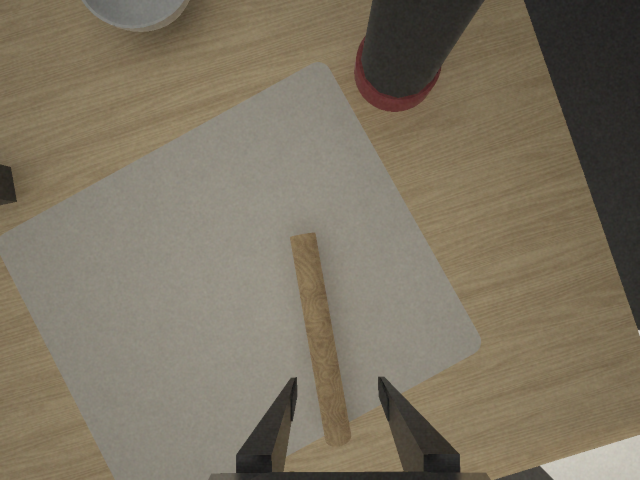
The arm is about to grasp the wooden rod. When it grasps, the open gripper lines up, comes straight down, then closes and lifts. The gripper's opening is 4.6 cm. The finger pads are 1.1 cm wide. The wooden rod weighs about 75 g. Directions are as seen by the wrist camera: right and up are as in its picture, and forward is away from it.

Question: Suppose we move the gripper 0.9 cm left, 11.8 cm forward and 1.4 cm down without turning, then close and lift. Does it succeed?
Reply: No

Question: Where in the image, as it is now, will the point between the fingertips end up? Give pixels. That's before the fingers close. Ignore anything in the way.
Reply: (321, 339)
